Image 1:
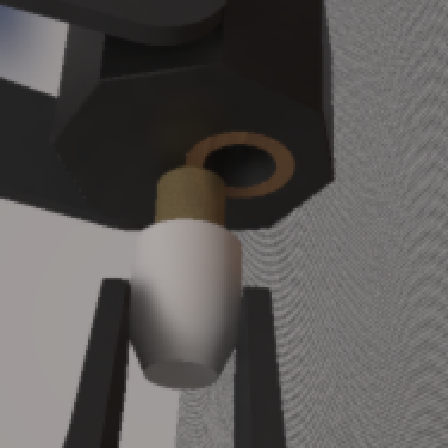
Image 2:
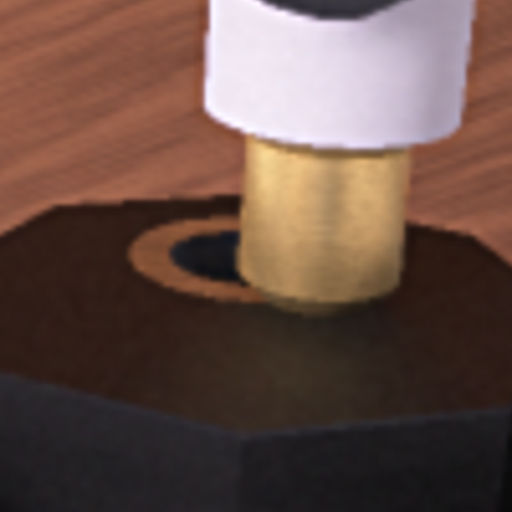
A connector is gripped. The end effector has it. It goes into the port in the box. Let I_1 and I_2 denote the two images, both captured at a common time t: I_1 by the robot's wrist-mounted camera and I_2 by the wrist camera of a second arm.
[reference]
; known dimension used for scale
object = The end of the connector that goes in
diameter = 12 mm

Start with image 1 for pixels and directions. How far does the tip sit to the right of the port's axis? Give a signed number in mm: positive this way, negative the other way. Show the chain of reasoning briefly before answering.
Tip at (192,179), port at (239,166)
Gap along the axis ≈ 0.2 mm
Pushed straight in, it lands at (192,178)
Its miss has a component of 46.6 px left
Scale that way ≈ 5.77 px/mm
Offset = 46.6 / 5.77 = 8.1 mm
Final answer: -8.1
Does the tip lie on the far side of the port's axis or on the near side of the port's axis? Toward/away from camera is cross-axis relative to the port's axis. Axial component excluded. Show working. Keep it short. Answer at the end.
Image 1: tip at (192,179), port at (239,166)
Image 2: tip at (316,294), port at (248,258)
Let g be the gap along the axis, d the offset away from image 1's camera, and s the offset to the right in image 1
s ≈ -8.1 mm
In image 1 it looks 2.4 mm out along the axis: 0.81 g + 0.59 d + 0.02 s = 2.4
In image 2 it looks 5.2 mm across the axis (right is positive): 0.99 d - 0.14 s = 5.2
Solving: g = 0.2 mm, d = 4.1 mm
Final answer: Far side
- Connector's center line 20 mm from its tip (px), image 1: (186,280)
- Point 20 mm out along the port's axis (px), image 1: (236,269)
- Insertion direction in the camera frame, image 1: [0.07, -0.90, 0.43]
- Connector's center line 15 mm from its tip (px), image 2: (333,96)
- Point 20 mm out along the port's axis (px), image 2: (266,0)
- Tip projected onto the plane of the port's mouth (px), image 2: (316,296)
